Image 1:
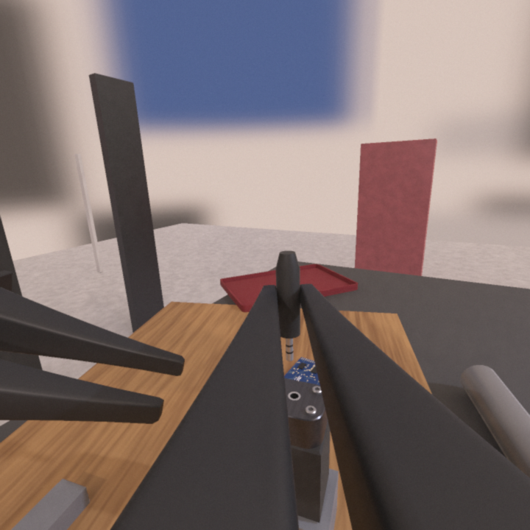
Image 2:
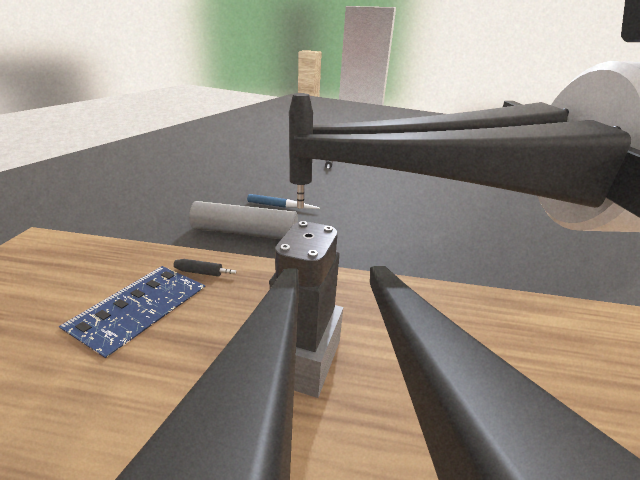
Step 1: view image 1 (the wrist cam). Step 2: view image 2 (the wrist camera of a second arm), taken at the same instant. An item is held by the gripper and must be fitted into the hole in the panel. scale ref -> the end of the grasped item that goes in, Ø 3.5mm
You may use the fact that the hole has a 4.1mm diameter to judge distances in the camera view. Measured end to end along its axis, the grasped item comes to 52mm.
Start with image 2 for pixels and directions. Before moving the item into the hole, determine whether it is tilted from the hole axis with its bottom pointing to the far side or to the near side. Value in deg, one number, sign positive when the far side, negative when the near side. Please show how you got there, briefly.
If it were straight, the item would be seen about 65° from end-on
It's seen about 64° from end-on
Its top leans 65 - 64 = 1° to the near side, so its bottom points to the far side
Answer: 1
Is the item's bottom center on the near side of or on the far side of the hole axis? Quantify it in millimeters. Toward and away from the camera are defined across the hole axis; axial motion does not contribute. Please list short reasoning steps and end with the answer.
Image 2: bottom at (300, 207), hole at (308, 235)
Image 1: bottom at (289, 360), hole at (294, 396)
Let g be the gap along the axis, d the offset away from image 2's camera, and s the offset to the right in image 2
s ≈ -4.6 mm
In image 2 it looks 13.4 mm out along the axis: 0.87 g + 0.49 d + 0.01 s = 13.4
In image 1 it looks -2.1 mm across the axis (right is positive): 1.0 d + 0.05 s = -2.1
Solving: g = 16.5 mm, d = -1.9 mm
Answer: 1.9 mm to the near side
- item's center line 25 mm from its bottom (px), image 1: (288, 311)
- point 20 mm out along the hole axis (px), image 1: (294, 359)
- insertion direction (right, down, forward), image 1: [0.03, 0.96, 0.29]
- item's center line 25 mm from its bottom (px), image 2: (300, 157)
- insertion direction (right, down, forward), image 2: [-0.03, 0.86, 0.51]
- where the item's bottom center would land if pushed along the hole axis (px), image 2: (299, 237)
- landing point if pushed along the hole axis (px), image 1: (290, 389)
